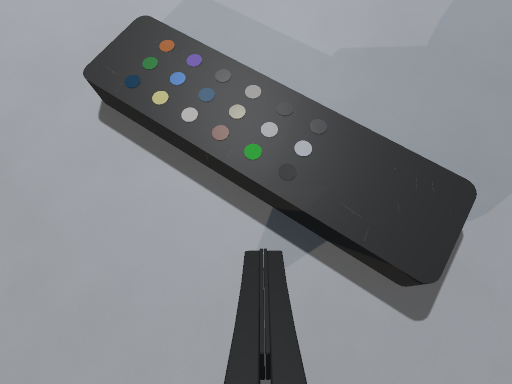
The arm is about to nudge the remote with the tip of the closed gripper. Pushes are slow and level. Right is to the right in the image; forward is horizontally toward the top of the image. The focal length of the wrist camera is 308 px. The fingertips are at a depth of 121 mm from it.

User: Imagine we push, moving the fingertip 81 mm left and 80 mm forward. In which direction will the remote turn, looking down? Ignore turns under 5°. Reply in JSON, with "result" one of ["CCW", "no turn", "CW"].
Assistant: {"result": "no turn"}

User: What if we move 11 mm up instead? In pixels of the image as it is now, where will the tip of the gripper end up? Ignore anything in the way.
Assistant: (263, 256)

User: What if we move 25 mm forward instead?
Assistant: (263, 199)

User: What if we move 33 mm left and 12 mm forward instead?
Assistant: (182, 230)

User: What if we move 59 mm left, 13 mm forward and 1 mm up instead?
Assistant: (118, 229)

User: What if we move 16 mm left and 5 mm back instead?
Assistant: (223, 273)
